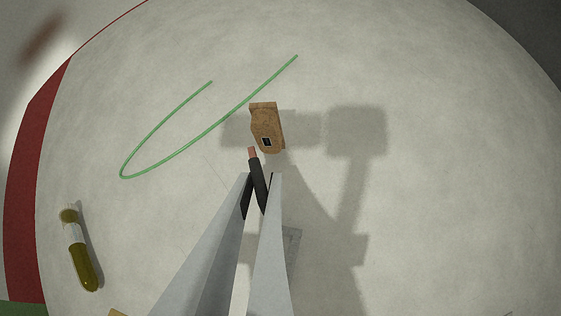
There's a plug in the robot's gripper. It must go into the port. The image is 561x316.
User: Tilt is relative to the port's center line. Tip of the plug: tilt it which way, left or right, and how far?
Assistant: 16° to the right

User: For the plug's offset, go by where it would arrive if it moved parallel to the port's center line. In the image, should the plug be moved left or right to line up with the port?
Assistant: Right

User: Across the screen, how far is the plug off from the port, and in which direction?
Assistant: 10.7 mm to the left

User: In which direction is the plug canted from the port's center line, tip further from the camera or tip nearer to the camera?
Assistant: Further

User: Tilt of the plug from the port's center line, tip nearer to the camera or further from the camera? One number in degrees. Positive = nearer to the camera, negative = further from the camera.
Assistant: -10

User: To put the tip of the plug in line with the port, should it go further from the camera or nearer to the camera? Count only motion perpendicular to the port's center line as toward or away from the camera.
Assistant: Nearer

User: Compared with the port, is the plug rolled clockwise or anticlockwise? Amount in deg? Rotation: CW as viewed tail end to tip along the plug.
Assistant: Clockwise, 3 degrees

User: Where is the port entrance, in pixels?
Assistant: [266, 141]

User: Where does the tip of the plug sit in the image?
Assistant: [252, 151]

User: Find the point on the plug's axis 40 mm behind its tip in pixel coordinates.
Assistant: [263, 198]

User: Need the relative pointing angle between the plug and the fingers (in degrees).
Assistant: 34 degrees

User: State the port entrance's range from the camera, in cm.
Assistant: 16.9 cm

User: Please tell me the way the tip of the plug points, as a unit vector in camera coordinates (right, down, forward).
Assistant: [-0.29, -0.80, 0.53]

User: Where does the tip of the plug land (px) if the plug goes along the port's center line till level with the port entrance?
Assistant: [253, 142]
